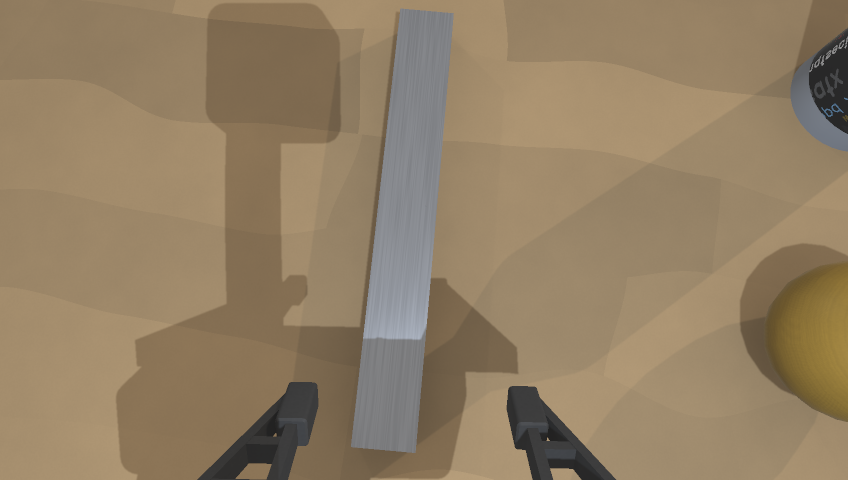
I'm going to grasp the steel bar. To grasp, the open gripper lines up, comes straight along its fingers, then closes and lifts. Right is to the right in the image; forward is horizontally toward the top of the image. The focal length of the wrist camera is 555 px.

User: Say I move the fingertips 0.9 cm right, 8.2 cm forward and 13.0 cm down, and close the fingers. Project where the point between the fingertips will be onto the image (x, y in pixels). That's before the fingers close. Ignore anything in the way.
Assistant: (430, 220)

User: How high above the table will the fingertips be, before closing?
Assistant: 0.3 cm

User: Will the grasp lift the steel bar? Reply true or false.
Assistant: false
